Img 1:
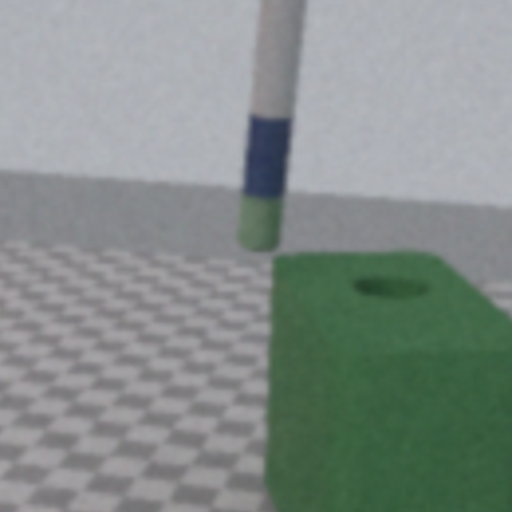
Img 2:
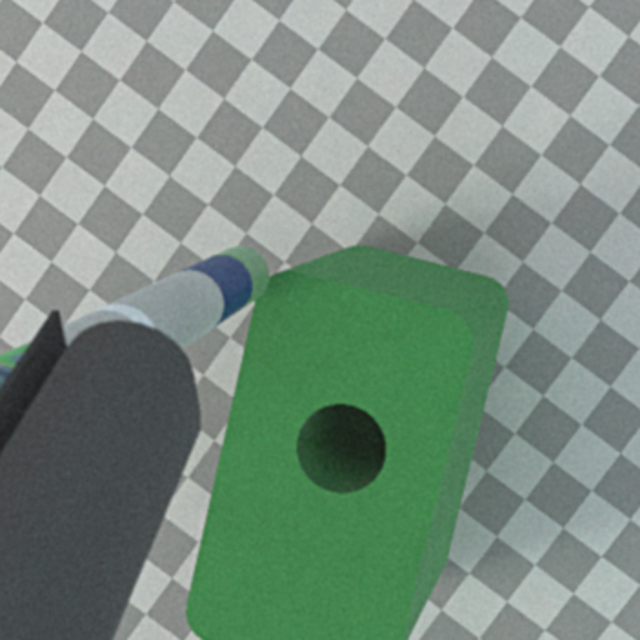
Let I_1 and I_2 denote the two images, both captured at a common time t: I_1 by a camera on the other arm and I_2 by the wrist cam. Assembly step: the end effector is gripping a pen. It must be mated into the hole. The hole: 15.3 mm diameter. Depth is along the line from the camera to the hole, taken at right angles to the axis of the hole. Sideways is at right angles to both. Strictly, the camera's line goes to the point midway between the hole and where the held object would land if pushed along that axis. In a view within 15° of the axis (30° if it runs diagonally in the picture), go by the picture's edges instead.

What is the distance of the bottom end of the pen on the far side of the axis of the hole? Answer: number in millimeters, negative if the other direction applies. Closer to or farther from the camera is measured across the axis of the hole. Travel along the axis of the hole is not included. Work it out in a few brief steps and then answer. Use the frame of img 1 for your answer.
Img 1: leading end at x=257, y=247, hole at x=389, y=287
Img 2: leading end at x=241, y=274, hole at x=341, y=448
Let g be the gap along the axis, d the offset away from img 1's camera, and s the offset to the right in img 1
s ≈ -27.6 mm
In img 1 it looks 6.9 mm out along the axis: 0.96 g + 0.28 d + 0.02 s = 6.9
In img 2 it looks -8.3 mm out along the axis: 0.33 g - 0.9 d - 0.28 s = -8.3
Solving: g = 2.3 mm, d = 18.7 mm
Answer: +18.7
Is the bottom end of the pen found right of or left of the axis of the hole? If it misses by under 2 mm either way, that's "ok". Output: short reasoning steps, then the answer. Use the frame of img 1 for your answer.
Leading end at x=257, y=247, hole at x=389, y=287
Gap along the axis ≈ 2.1 mm
Pushed straight in, it lands at x=257, y=256
Its miss has a component of 133.6 px left
Scale that way ≈ 4.84 px/mm
Offset = 133.6 / 4.84 = 27.6 mm
Answer: Left
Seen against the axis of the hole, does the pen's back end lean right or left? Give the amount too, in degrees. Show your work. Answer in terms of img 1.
Leading end at x=257, y=247
30 mm back along its center line: x=272, y=107
If it were straight, that would be at x=262, y=106
The difference has a component of 10.3 px right
At about 4.85 px/mm, that's 10.3 / 4.85 = 2.1 mm
Its back end leans asin(2.1 / 30) = 4° that way, so its leading end points left
Answer: Right, 4°
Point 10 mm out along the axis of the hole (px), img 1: x=393, y=238
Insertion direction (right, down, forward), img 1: [-0.02, 0.94, 0.34]
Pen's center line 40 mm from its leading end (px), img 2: x=164, y=317
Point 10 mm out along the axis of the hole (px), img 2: x=326, y=463
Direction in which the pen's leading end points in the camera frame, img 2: [0.00, -0.11, 0.99]
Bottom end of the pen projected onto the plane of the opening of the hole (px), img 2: x=245, y=273
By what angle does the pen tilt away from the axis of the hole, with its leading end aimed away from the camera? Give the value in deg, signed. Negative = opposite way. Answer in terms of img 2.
+2
